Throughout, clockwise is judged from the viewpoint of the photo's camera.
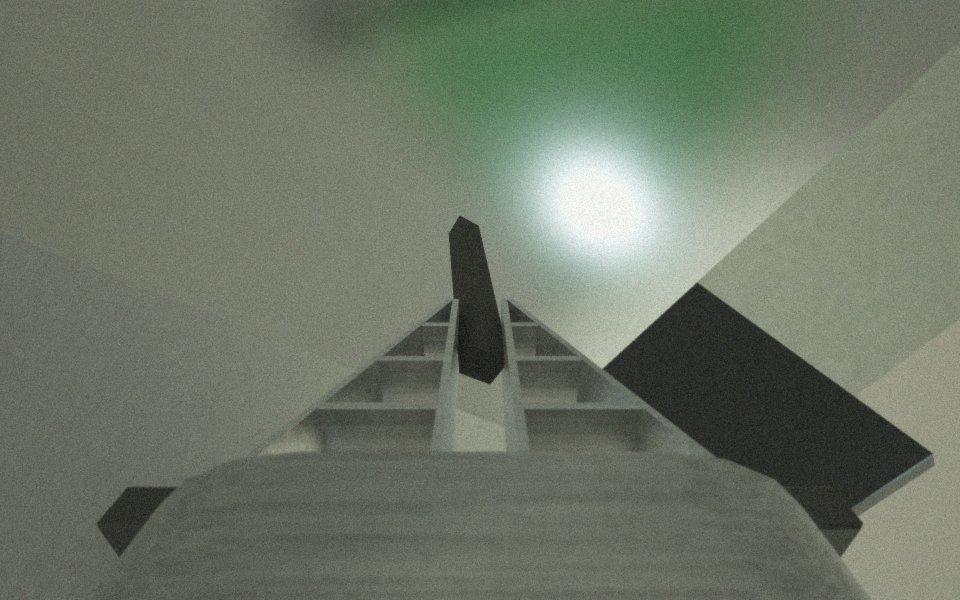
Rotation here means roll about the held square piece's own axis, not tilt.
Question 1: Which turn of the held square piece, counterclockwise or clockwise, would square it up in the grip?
Counterclockwise
